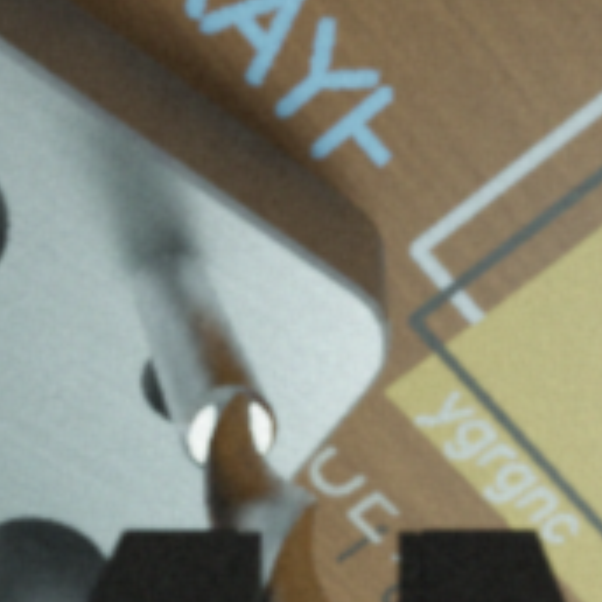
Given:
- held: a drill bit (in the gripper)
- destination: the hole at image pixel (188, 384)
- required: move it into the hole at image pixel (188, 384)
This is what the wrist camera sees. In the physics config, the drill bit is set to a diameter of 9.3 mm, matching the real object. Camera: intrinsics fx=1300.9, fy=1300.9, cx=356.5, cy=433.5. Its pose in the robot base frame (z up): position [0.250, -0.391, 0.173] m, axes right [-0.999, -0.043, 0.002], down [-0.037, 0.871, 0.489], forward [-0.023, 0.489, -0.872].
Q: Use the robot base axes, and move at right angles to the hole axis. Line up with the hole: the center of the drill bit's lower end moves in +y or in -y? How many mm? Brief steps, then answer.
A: Move right ≈ 5.1 mm, along [-0.97, 0.26, 0.00]
Move away from the camera ≈ 12.9 mm, along [0.26, 0.97, 0.00]
y: 5.1 × 0.26 + 12.9 × 0.97 = 13.8 mm
So: +y, 13.8 mm

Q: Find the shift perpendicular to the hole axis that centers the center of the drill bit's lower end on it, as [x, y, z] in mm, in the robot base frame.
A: [-1.6, 13.8, 0.0]

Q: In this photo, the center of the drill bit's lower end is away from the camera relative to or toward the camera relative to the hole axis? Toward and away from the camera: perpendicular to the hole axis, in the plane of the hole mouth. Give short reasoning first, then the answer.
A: Leading end at (170, 287), hole at (188, 384)
Gap along the axis ≈ 2.2 mm
Pushed straight in, it lands at (172, 280)
Its miss has a component of 95.6 px toward the camera
Scale that way ≈ 7.42 px/mm
Offset = 95.6 / 7.42 = 12.9 mm
So: toward

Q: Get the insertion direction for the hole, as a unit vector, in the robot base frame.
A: [0.00, 0.00, -1.00]

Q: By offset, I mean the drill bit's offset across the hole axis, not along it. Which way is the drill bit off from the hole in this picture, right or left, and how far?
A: Left, 5.1 mm

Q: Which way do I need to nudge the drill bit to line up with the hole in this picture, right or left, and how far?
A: Right, 5.1 mm

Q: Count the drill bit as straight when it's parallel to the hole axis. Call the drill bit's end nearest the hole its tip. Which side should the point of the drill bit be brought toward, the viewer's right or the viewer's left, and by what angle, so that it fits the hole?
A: The viewer's right, 14°

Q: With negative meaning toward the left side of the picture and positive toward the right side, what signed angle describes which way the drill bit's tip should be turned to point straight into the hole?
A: +14°

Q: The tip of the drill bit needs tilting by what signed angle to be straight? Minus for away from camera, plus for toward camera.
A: +6°

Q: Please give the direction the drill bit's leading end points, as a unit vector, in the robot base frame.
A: [0.26, 0.03, -0.96]

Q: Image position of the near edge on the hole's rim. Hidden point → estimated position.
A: (200, 342)

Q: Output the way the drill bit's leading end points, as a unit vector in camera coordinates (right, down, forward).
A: [-0.27, -0.45, 0.85]

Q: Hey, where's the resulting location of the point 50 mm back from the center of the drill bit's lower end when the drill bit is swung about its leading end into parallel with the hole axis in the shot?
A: (97, 521)

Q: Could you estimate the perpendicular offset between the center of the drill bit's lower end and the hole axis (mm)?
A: 13.9 mm
